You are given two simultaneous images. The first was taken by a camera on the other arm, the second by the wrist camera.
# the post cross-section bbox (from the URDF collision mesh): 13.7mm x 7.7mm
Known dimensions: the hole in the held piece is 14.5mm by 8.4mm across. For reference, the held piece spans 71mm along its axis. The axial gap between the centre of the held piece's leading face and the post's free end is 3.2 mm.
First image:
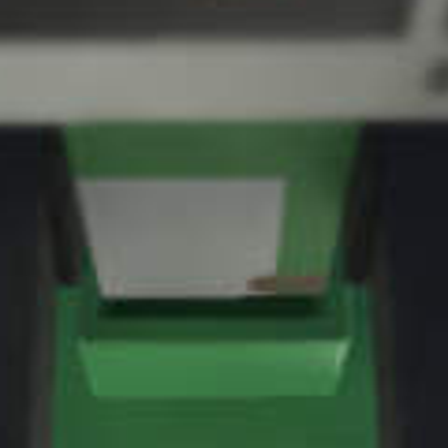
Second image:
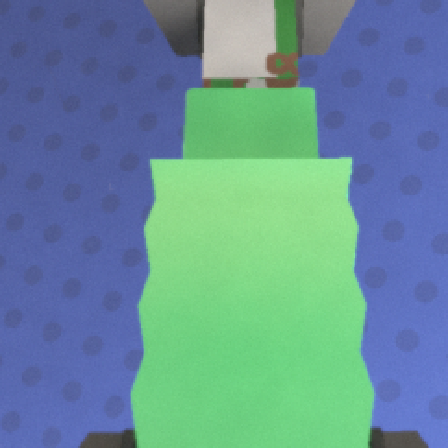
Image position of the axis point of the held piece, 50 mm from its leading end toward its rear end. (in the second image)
(252, 417)
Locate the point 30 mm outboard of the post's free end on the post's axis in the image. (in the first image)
(213, 334)
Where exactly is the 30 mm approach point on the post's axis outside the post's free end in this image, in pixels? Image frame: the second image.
(251, 262)
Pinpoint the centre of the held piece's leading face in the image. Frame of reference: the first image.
(212, 252)
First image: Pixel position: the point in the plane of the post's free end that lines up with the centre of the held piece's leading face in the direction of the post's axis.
(212, 240)
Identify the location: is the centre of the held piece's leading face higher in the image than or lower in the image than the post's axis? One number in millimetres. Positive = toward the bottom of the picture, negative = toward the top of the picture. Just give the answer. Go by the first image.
0
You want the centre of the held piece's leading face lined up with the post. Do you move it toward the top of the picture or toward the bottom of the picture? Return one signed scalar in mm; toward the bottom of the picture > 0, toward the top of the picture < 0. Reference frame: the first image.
0
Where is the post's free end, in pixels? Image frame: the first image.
(212, 239)
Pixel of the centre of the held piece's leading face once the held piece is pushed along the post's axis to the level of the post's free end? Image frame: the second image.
(250, 104)
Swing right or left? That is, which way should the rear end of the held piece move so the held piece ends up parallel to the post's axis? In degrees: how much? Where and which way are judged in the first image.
0°
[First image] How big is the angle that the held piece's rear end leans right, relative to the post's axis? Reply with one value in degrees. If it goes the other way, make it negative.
0
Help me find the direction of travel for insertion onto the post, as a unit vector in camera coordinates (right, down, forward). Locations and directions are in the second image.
[0.00, -0.78, 0.62]
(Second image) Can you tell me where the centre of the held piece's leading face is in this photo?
(250, 119)
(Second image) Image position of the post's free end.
(250, 105)
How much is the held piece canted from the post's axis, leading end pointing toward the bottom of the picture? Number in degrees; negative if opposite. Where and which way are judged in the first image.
0
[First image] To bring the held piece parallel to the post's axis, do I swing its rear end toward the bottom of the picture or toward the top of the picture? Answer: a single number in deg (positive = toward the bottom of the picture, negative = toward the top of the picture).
0
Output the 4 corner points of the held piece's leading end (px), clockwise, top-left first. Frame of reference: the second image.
(186, 87), (314, 86), (311, 149), (190, 150)
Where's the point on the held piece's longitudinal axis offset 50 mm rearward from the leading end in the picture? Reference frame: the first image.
(214, 391)
